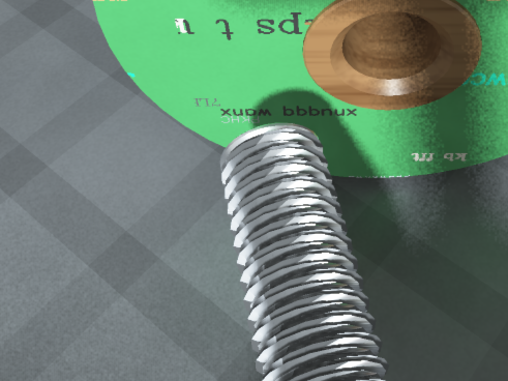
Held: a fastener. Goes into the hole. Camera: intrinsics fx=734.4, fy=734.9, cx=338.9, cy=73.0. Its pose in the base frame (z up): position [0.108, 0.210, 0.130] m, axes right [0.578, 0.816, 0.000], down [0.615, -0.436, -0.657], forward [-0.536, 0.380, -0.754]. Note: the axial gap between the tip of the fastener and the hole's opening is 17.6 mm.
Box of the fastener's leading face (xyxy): [222, 122, 316, 181]
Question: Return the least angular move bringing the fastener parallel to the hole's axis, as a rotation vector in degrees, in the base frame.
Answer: [0, 0, -15]
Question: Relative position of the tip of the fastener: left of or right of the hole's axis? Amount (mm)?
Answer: Left, 19.1 mm
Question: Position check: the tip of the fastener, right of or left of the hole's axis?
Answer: Left
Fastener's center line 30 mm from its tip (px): (316, 343)
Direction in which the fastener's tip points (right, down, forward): [-0.25, -0.72, 0.64]
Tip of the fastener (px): (270, 153)
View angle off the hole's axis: 48°
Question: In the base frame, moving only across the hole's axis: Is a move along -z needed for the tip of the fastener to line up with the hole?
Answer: No
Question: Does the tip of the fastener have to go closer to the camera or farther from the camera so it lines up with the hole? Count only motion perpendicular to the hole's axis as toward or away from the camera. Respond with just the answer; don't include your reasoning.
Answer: Closer
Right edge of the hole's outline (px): (441, 56)
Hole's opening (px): (392, 56)
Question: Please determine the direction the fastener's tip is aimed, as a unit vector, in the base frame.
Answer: [-0.94, 0.35, -0.01]
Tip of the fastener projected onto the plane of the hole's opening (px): (276, 66)
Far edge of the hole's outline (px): (388, 88)
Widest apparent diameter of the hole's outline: 100 px
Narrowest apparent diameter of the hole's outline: 67 px
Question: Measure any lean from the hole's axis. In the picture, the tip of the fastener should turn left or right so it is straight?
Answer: right
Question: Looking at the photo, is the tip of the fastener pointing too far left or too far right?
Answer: It's pointing too far left.
